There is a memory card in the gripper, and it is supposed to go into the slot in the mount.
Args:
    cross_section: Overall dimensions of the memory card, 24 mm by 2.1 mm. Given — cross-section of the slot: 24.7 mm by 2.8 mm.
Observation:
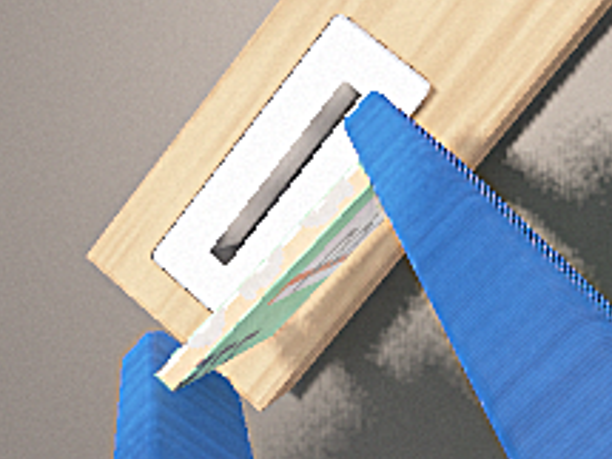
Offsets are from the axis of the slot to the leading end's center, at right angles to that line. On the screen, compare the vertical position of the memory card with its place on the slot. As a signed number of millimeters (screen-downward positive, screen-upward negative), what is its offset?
+7 mm
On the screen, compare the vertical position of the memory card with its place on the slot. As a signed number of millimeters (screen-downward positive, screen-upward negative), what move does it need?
-7 mm
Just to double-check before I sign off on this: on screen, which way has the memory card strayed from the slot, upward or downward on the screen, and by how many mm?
Downward, 7 mm
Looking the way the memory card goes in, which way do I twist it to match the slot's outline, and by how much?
Counterclockwise, 4°
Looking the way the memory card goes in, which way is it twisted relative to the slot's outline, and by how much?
Clockwise, 4°
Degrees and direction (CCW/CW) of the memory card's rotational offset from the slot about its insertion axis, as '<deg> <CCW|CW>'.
4 CW
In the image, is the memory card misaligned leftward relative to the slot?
No
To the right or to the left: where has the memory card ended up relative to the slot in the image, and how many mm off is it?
To the right, 9 mm
